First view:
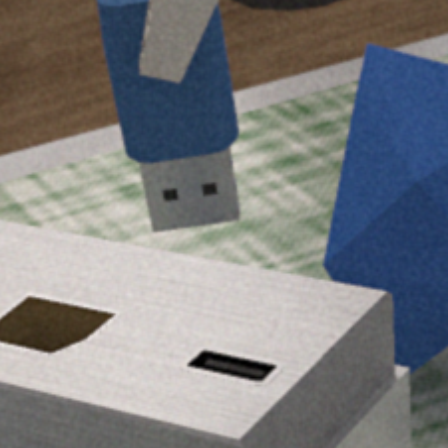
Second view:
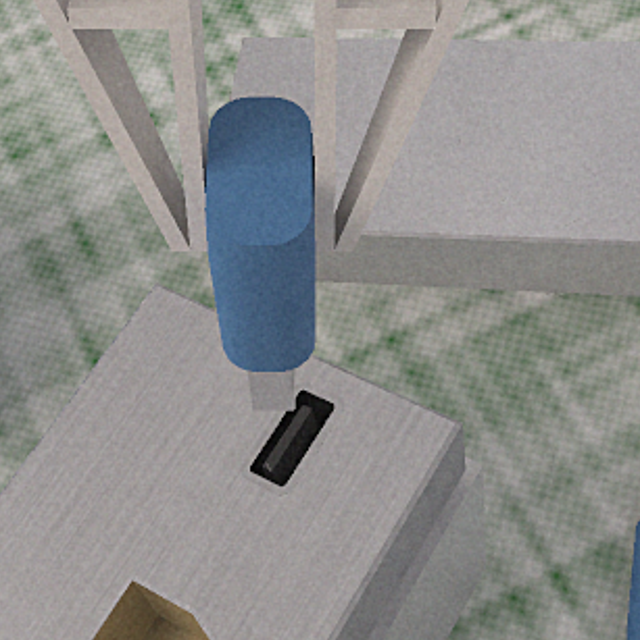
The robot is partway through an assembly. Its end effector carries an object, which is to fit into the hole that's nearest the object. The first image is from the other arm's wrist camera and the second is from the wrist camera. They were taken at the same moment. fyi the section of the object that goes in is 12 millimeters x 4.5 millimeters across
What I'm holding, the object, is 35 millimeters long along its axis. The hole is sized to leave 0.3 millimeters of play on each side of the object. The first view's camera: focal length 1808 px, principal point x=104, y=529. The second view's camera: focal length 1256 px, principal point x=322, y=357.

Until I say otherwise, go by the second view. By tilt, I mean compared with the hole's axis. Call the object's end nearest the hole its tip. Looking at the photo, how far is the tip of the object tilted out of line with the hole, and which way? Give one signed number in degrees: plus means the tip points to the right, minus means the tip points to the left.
-6°
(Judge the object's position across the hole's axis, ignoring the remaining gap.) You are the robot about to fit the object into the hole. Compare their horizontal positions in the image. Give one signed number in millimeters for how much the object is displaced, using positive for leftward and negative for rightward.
-0.7 mm
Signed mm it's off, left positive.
-0.7 mm
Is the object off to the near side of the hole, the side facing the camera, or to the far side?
near
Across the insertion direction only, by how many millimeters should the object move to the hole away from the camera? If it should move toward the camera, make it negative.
+3.3 mm
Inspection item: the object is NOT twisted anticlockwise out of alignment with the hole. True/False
False
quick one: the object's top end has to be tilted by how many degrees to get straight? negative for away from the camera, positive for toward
-6°
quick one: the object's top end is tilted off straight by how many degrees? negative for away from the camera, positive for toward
+6°
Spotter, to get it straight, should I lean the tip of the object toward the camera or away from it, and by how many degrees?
Toward the camera, 6°
